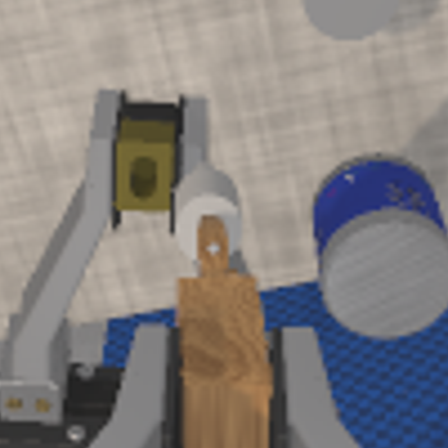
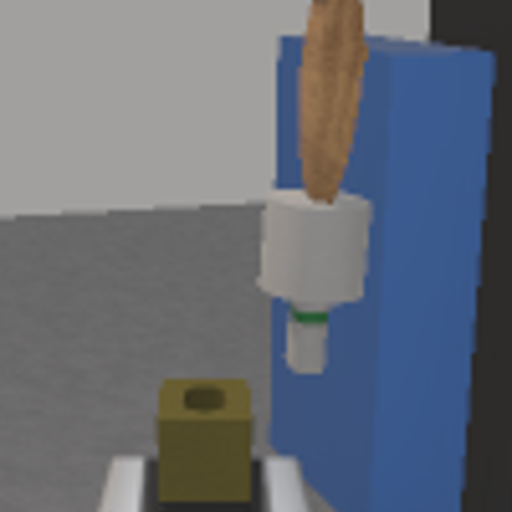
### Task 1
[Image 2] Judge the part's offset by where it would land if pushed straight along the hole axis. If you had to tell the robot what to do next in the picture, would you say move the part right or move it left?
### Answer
I'd say move it left.
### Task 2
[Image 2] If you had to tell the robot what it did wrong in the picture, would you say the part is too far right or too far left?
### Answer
I'd say it's too far right.
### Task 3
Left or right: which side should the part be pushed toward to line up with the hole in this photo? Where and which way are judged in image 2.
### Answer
left
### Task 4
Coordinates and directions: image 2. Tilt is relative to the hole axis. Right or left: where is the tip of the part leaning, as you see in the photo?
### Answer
left
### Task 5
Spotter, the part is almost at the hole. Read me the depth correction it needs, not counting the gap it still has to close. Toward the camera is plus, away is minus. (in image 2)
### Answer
+3.1 mm
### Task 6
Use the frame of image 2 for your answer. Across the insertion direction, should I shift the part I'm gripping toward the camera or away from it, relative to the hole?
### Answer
I should shift it toward the camera.
